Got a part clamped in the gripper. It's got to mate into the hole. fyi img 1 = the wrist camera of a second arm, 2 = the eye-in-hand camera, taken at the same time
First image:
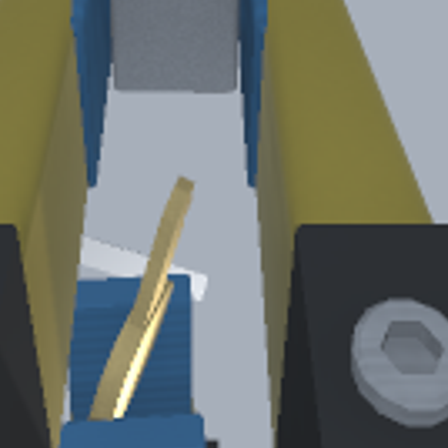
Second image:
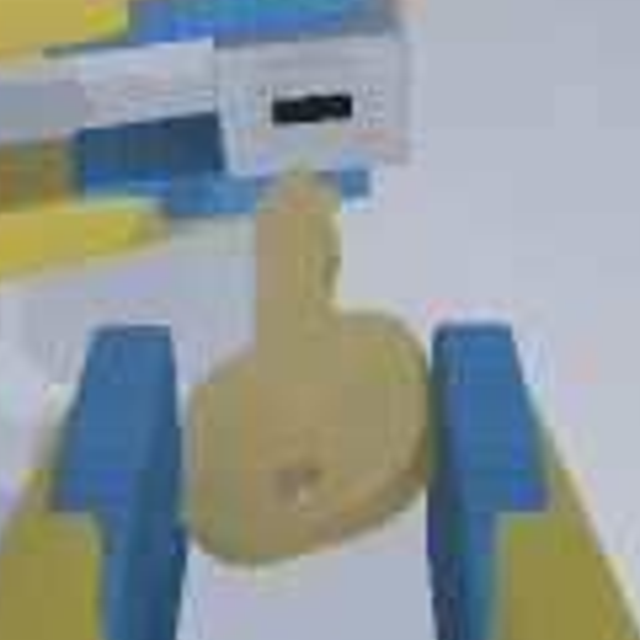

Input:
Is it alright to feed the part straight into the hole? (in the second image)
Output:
No. Tilt the part's back end 14 degrees toward the camera, pivoting on its tip. Roll it 19 degrees clockwise, as seen from its back end. Move the part 1.1 mm right and 0.8 mm away from the camera. Then slide it straight in.
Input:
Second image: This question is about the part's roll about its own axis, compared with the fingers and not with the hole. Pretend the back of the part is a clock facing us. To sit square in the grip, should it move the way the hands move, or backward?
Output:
It should move the way the hands move, 24°.
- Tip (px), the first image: [184, 184]
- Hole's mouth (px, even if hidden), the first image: [177, 47]
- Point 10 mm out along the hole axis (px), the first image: [177, 113]
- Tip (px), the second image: [298, 176]
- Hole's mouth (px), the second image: [312, 109]
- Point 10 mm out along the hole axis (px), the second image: [311, 143]
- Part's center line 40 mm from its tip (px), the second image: [305, 504]
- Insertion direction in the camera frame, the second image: [-0.01, -0.54, 0.84]
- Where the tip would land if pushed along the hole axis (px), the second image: [301, 101]
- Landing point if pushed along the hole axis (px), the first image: [184, 51]
